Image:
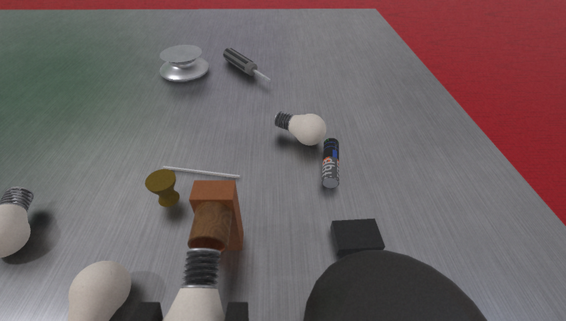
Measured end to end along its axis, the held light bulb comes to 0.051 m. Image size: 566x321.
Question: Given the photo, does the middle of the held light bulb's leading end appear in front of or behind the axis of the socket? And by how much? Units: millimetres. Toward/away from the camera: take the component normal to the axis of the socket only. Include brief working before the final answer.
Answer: Leading end at [204, 250], socket at [207, 246]
Gap along the axis ≈ 5.1 mm
Pushed straight in, it lands at [206, 241]
Its miss has a component of 4.4 px toward the viewer
Scale that way ≈ 0.93 px/mm
Offset = 4.4 / 0.93 = 4.7 mm
Answer: 4.7 mm in front
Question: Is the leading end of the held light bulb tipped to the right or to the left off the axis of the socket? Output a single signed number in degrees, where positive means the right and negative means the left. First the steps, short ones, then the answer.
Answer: Leading end at [204, 250]
20 mm back along its center line: [198, 296]
If it were straight, that would be at [195, 293]
The difference has a component of 3.1 px to the right
At about 2.27 px/mm, that's 3.1 / 2.27 = 1.4 mm
Its rear end leans asin(1.4 / 20) = 4° that way, so its leading end points to the left
Answer: -4
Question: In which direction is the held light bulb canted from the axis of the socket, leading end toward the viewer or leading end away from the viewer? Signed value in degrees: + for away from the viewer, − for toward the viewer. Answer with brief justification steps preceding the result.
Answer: If it were straight, the held light bulb would be seen about 65° from end-on
It's seen about 81° from end-on
Its rear end leans 81 - 65 = 16° away from the viewer, so its leading end points toward the viewer
Answer: -16
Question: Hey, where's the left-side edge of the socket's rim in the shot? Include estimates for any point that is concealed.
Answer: [190, 243]
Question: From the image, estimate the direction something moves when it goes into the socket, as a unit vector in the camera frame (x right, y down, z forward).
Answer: [0.00, -0.71, 0.70]
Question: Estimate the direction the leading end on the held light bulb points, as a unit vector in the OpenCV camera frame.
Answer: [0.01, -0.88, 0.47]
